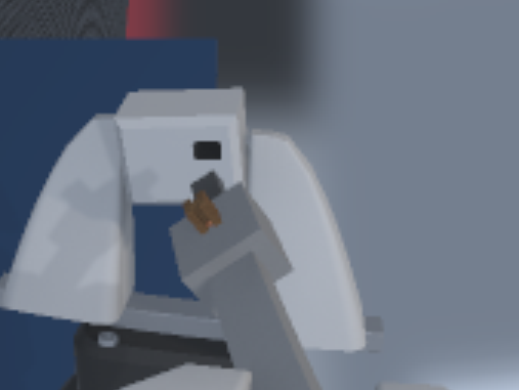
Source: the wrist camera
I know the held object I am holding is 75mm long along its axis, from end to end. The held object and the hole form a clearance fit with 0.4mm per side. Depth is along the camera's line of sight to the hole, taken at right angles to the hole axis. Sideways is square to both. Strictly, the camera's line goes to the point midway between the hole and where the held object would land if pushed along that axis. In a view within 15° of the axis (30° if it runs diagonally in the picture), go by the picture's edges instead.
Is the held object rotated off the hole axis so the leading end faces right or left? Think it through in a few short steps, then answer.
Leading end at [206, 183]
50 mm back along its center line: [274, 371]
If it were straight, that would be at [160, 380]
The difference has a component of 108.7 px right
At about 8.09 px/mm, that's 108.7 / 8.09 = 13.4 mm
Its back end leans asin(13.4 / 50) = 16° that way, so its leading end points left
Final answer: Left
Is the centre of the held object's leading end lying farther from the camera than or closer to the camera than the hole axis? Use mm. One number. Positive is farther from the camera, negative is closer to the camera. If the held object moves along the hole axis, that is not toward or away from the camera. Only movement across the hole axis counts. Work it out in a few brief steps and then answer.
Leading end at [206, 183], hole at [207, 150]
Gap along the axis ≈ 22.2 mm
Pushed straight in, it lands at [220, 130]
Its miss has a component of 22.7 px closer to the camera
Scale that way ≈ 4.26 px/mm
Offset = 22.7 / 4.26 = 5.3 mm
Final answer: -5.3
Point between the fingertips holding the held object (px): [313, 388]
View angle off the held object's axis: 30 deg
